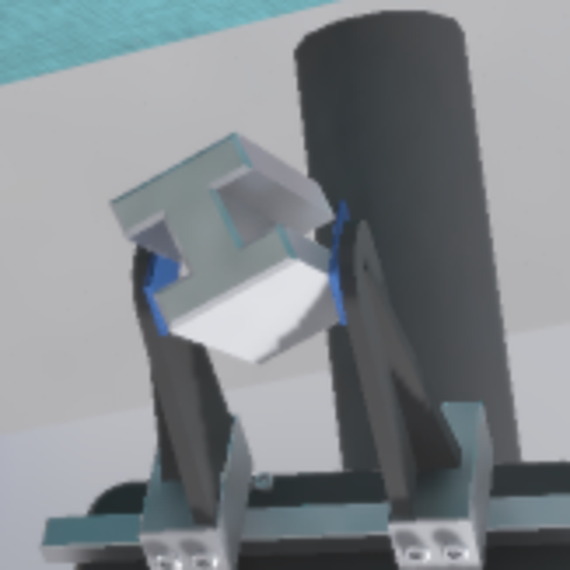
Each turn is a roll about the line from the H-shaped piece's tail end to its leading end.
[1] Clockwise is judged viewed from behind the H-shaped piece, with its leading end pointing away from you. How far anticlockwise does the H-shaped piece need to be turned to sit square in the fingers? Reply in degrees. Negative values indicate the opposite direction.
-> 24

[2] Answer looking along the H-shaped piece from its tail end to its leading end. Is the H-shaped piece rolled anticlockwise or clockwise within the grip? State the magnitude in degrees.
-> clockwise, 24 degrees
